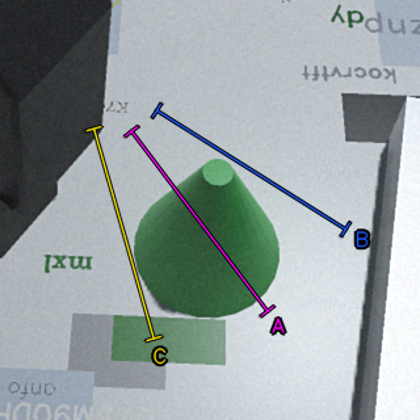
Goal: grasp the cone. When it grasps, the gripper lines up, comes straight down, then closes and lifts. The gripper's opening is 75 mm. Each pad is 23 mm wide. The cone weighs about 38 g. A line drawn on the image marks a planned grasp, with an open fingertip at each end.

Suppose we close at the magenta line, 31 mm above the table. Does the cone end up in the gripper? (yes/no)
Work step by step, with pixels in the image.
Open fingertips: [131, 131] and [267, 311]
Way in: clear.
The fingers overlap it by 22 mm from their tips.
Width at the pads: 25 mm
Once gripped, the pads press on it about 20° from head-on.
Weight: about 38 g
Center of mass: [209, 227], 3 mm horizontally from the middle of where it's gripped
The pads can hold that.
Answer: yes
